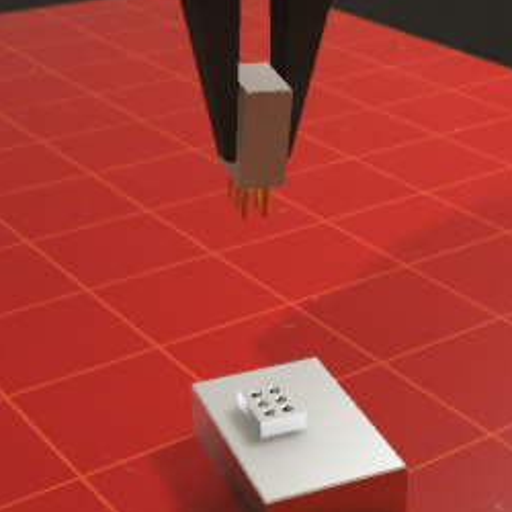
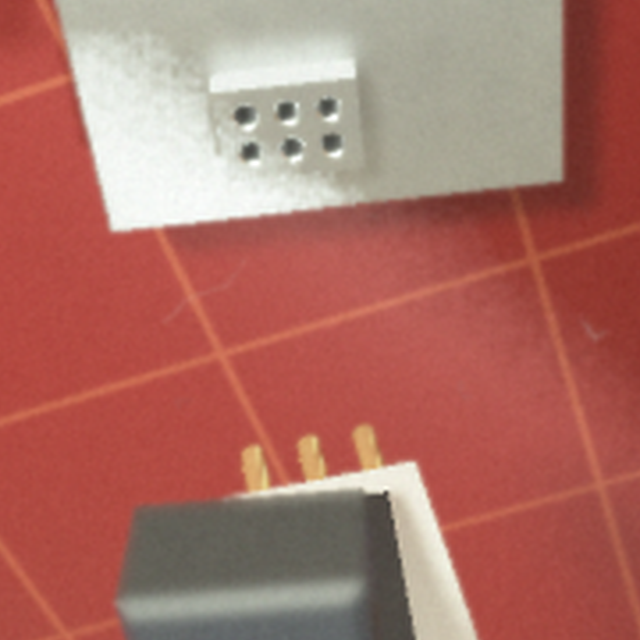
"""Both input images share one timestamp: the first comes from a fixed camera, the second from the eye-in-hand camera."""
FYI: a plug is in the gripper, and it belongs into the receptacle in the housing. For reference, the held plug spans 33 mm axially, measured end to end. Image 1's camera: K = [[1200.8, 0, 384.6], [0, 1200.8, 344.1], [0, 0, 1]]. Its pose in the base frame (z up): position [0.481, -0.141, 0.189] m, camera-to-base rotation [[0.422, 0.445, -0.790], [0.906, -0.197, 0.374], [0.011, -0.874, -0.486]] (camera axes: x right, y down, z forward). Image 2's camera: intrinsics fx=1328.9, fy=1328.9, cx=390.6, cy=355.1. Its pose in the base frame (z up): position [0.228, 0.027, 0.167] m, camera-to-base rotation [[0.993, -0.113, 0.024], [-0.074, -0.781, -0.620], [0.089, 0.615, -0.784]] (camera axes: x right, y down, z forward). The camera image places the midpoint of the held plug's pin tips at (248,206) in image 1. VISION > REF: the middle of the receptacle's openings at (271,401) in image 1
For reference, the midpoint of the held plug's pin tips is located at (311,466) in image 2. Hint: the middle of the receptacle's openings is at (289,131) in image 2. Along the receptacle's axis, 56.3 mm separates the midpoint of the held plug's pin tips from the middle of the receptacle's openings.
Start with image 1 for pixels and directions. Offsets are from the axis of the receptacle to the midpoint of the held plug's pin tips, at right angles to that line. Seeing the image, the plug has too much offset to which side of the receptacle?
The left
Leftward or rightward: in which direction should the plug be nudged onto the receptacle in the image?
Rightward
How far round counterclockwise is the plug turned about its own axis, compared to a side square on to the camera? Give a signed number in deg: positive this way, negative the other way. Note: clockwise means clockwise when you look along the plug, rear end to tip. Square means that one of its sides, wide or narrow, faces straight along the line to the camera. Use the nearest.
21
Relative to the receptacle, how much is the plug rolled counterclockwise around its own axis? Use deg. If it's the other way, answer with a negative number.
0
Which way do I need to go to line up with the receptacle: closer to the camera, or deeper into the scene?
Deeper into the scene.
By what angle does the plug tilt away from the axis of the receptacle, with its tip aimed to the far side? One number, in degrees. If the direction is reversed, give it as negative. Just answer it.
5
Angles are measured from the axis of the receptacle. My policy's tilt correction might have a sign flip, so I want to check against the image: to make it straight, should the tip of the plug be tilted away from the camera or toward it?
The tip should be tilted toward the camera.
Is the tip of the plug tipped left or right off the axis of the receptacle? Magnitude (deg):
6° left
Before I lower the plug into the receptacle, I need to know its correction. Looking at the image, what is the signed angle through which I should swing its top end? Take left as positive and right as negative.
6°
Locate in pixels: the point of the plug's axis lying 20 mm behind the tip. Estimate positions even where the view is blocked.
(253,129)
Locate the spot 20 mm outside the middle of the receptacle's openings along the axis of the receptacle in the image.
(268,335)
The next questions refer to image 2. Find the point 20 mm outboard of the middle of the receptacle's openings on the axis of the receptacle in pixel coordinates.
(294,218)
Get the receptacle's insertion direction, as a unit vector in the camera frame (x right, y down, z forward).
[-0.09, -0.61, 0.78]
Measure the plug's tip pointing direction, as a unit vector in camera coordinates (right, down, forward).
[-0.20, -0.54, 0.82]
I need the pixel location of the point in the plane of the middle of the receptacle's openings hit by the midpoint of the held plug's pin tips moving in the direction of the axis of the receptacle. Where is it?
(292,159)
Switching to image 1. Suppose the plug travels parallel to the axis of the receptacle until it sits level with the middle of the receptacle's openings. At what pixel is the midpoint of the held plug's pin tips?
(257,404)
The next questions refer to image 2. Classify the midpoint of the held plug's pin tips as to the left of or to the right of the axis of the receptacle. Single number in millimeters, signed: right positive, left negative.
0
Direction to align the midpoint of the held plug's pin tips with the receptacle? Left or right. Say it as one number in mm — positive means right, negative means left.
0
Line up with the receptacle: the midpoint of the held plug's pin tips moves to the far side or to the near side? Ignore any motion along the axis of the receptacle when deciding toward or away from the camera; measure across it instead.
Near side
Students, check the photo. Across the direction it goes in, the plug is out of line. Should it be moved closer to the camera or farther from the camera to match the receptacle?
Closer
